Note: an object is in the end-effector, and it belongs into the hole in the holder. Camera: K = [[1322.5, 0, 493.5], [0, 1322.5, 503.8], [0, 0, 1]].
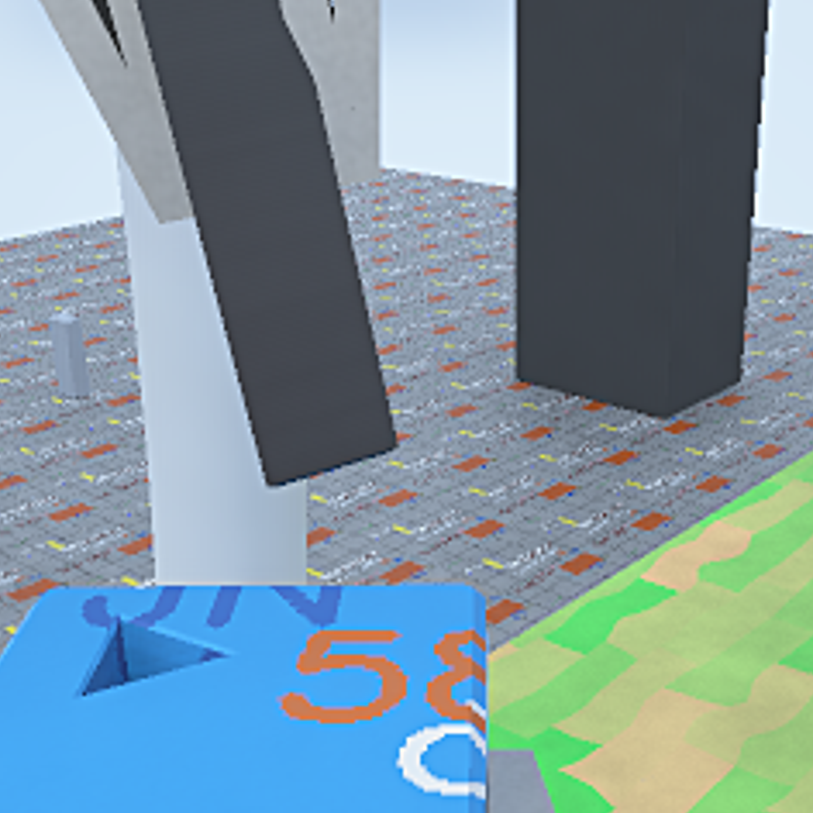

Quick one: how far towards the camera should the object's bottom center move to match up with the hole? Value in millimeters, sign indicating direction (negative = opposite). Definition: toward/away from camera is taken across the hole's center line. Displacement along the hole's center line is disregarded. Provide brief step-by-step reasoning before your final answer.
Bottom at (324, 462), hole at (144, 652)
Gap along the axis ≈ 18.2 mm
Pushed straight in, it lands at (338, 681)
Its miss has a component of 52.1 px nearer to the camera
Scale that way ≈ 6.63 px/mm
Offset = 52.1 / 6.63 = 7.9 mm
=> -7.9

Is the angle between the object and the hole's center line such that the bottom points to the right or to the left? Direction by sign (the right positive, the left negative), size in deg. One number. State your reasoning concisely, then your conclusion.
Bottom at (324, 462)
30 mm back along its center line: (213, 18)
If it were straight, that would be at (294, 10)
The difference has a component of 79.1 px to the left
At about 16.29 px/mm, that's 79.1 / 16.29 = 4.9 mm
Its rear end leans asin(4.9 / 30) = 9° that way, so its bottom points to the right
=> +9

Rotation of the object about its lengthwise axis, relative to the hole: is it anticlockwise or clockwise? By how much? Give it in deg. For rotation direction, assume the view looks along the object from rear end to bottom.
7° clockwise

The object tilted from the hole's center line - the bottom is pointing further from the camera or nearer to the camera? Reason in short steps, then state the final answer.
If it were straight, the object would be seen about 67° from end-on
It's seen about 73° from end-on
Its rear end leans 73 - 67 = 6° further from the camera, so its bottom points nearer to the camera
=> nearer
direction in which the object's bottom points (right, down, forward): [0.19, 0.92, 0.34]
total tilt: 11°
